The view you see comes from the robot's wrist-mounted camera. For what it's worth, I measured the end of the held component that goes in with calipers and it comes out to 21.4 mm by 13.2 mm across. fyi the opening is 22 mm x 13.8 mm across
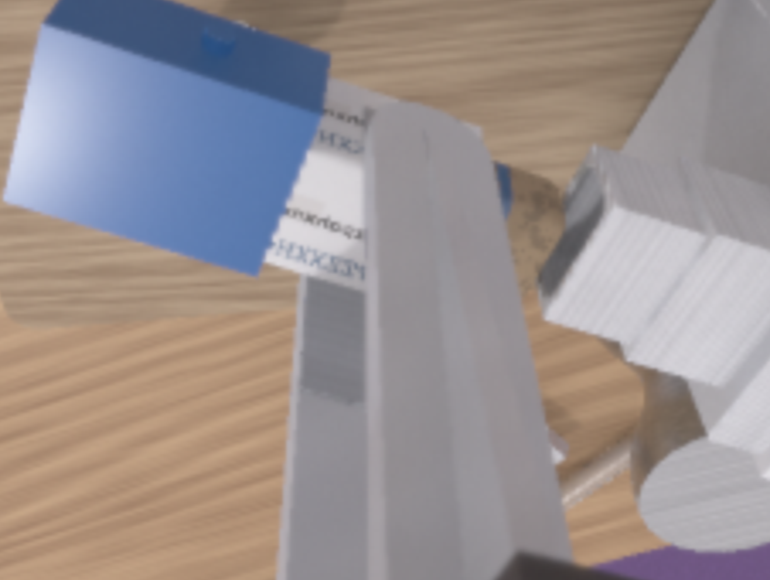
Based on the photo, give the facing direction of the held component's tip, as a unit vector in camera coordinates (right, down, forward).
[0.94, 0.31, 0.14]
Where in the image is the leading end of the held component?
[539, 244]
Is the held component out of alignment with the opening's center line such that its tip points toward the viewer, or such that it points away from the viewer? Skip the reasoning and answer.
Toward
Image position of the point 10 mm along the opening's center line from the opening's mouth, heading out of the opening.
[515, 214]
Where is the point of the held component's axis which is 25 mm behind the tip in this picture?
[409, 202]
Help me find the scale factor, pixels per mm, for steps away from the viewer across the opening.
2.5
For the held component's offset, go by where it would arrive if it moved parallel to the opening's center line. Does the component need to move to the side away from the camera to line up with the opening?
No
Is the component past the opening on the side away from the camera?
Yes
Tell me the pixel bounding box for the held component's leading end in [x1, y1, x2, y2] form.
[514, 184, 567, 304]
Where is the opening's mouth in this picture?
[567, 230]
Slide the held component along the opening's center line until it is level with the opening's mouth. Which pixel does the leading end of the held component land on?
[549, 247]
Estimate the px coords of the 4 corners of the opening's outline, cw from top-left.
[588, 159], [606, 208], [545, 302], [533, 250]
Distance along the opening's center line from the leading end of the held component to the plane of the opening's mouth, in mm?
2 mm
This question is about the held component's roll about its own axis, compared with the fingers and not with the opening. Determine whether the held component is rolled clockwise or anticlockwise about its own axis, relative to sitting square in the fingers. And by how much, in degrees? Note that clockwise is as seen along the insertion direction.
0°
